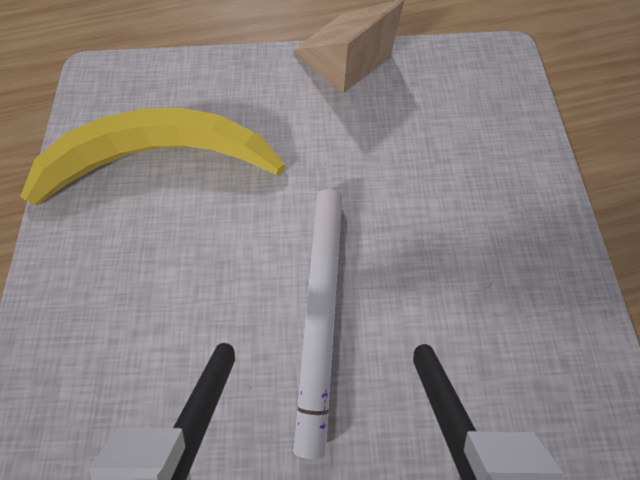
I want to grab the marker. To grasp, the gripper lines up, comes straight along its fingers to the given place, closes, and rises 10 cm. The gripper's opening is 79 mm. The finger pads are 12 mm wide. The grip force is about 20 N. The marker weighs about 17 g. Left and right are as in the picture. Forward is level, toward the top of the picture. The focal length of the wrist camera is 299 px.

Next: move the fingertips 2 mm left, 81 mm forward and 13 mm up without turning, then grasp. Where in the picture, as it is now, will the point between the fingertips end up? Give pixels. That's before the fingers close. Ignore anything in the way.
(319, 176)

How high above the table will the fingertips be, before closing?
51 mm

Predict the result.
The fingers miss it, and close on air.

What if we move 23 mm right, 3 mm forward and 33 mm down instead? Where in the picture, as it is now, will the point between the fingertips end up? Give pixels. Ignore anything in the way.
(364, 344)

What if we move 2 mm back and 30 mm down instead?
(323, 353)
